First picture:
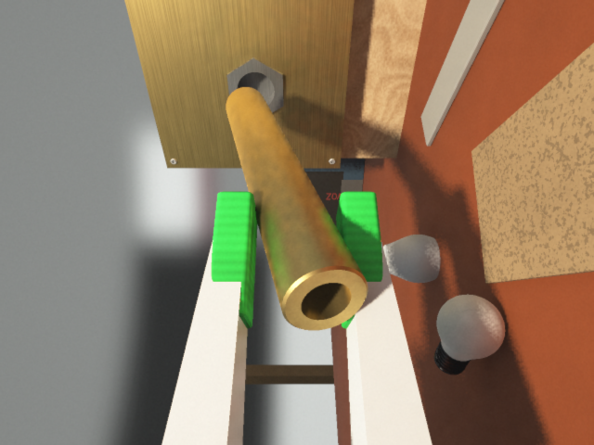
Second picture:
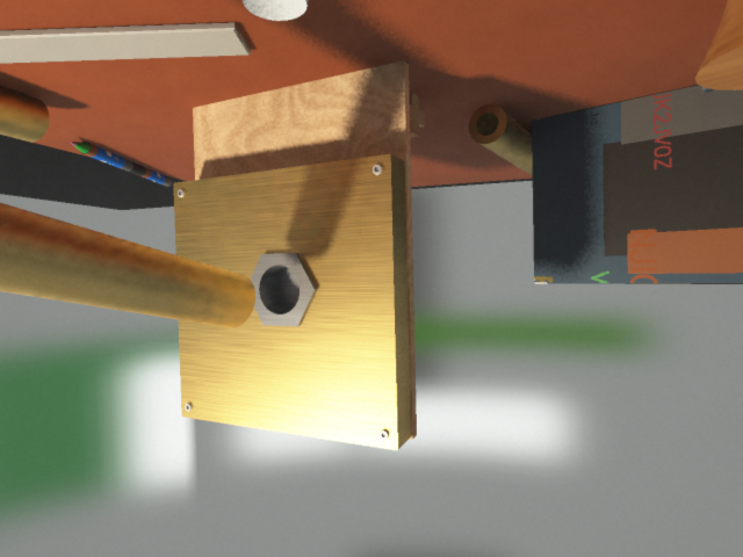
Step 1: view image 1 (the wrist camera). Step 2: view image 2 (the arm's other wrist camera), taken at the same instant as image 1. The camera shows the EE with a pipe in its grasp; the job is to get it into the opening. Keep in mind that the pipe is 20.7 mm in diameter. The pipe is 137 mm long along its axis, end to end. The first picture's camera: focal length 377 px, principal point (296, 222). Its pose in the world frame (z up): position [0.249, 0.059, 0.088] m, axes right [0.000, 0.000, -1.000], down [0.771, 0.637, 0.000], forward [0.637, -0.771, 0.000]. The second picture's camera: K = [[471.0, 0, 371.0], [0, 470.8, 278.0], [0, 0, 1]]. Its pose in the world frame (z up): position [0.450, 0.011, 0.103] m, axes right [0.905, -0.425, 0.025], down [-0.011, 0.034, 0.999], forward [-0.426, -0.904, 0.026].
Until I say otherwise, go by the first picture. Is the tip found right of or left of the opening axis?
Left
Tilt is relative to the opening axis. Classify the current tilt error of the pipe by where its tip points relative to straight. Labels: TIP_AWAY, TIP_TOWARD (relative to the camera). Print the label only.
TIP_AWAY
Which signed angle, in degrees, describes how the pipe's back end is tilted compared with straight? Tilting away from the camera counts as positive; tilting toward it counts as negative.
-8°
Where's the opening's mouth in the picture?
(255, 91)
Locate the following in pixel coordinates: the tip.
(246, 107)
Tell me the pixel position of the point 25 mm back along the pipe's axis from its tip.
(253, 124)
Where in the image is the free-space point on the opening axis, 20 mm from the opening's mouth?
(252, 104)
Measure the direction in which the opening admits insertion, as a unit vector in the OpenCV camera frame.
[0.00, -0.64, 0.77]
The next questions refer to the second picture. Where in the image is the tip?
(234, 300)
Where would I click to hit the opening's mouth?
(278, 289)
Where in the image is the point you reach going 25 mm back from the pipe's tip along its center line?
(180, 288)
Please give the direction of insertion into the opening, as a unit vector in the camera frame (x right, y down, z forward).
[0.43, -0.03, 0.90]
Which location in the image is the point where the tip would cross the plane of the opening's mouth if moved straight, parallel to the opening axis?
(276, 296)
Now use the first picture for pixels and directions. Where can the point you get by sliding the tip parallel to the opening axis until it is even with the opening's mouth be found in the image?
(250, 88)
